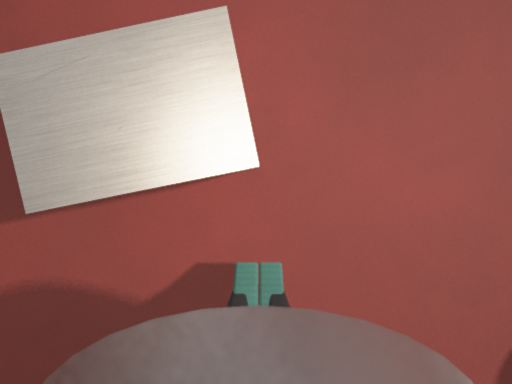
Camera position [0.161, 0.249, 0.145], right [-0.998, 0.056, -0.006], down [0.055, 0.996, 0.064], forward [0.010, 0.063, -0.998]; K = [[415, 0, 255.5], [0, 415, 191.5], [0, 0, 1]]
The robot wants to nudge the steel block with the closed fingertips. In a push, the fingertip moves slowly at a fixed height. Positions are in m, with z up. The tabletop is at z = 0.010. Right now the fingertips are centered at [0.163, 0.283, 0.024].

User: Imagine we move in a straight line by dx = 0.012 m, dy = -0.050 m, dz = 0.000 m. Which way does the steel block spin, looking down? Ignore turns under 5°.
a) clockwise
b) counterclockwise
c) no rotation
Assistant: b

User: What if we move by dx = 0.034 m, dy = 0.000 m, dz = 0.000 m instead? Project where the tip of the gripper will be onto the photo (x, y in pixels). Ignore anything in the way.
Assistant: [142, 286]

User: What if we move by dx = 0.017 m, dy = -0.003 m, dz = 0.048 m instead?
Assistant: [162, 341]

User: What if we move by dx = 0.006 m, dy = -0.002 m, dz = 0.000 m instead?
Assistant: [239, 274]

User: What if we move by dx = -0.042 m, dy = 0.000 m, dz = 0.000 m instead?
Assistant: [399, 273]

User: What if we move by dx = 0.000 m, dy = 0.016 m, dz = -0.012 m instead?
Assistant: [260, 317]
